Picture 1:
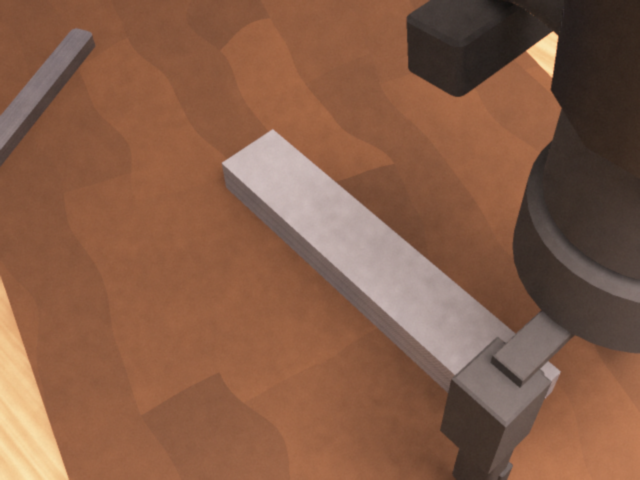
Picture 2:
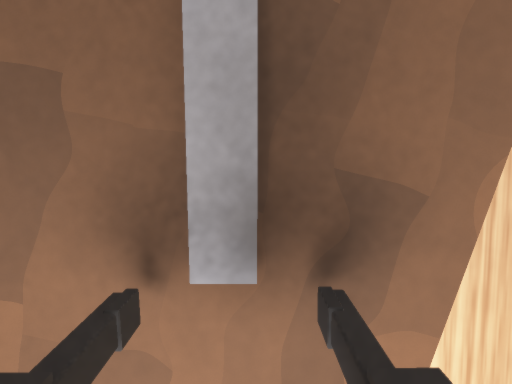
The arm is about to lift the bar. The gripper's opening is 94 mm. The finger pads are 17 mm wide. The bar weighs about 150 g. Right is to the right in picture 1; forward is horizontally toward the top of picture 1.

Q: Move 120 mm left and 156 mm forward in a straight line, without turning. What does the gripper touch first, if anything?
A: Nothing
